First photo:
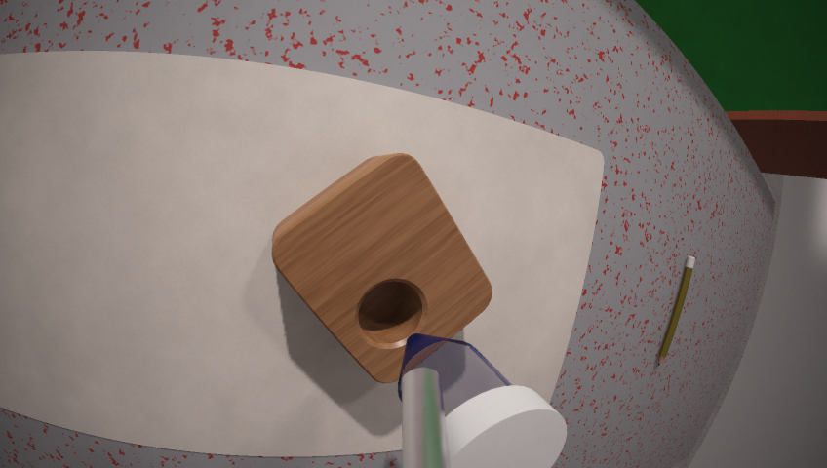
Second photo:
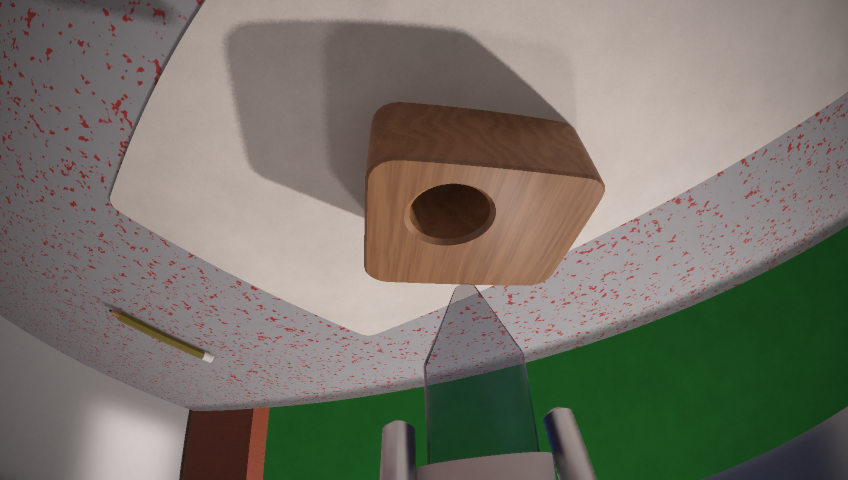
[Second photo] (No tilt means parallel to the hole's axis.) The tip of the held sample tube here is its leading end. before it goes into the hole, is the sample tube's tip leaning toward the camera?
no

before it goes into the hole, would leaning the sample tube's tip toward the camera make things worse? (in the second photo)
no

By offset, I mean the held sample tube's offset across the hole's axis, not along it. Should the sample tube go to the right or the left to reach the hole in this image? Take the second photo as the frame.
The left

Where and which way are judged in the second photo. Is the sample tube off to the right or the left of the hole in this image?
The right

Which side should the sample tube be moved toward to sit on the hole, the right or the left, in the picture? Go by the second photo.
left
